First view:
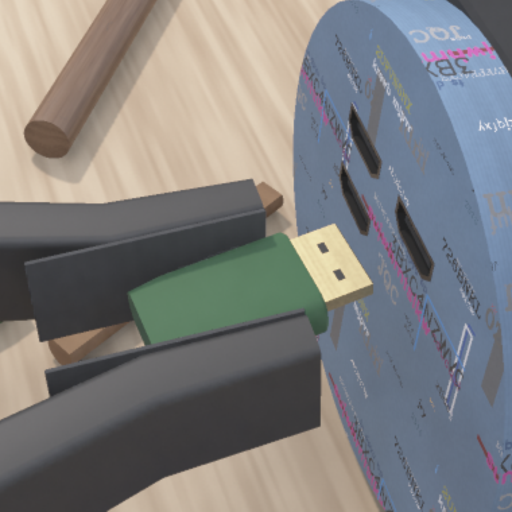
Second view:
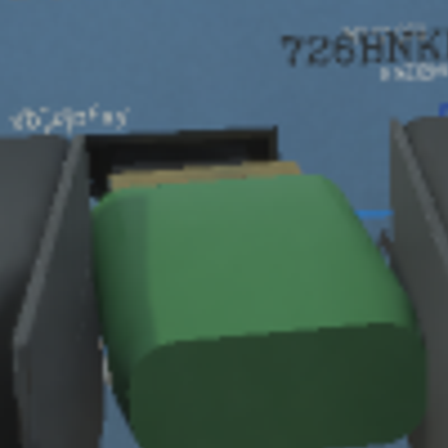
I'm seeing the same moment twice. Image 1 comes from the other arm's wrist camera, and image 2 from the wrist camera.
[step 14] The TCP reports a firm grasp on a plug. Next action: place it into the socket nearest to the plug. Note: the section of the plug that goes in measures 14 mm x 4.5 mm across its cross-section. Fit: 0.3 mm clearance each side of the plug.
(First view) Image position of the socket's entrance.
[413, 241]
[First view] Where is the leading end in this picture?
[354, 261]
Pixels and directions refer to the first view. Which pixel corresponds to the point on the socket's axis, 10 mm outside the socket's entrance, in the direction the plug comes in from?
[357, 250]
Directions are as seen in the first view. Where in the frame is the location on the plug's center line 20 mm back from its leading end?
[244, 302]
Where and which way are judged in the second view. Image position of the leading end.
[204, 195]
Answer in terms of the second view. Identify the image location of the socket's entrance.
[180, 172]
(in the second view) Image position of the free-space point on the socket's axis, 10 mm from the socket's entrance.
[176, 192]
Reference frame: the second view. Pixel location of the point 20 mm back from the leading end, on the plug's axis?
[240, 288]
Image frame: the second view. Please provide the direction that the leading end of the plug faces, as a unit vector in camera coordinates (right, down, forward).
[-0.18, -0.36, 0.92]
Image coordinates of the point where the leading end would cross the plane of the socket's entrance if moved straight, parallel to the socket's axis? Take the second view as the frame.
[205, 171]
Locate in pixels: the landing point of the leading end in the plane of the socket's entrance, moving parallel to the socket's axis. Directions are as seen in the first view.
[417, 251]
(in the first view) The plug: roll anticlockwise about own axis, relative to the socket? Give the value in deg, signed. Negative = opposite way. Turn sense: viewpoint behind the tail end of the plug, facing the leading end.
0
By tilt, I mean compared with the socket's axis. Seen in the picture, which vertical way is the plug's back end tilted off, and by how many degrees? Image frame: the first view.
Down, 11°
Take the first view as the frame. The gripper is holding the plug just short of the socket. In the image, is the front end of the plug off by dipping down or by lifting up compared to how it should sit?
up
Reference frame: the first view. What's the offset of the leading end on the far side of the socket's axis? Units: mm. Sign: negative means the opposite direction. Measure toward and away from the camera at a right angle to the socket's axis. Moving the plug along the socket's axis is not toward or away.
-1.3
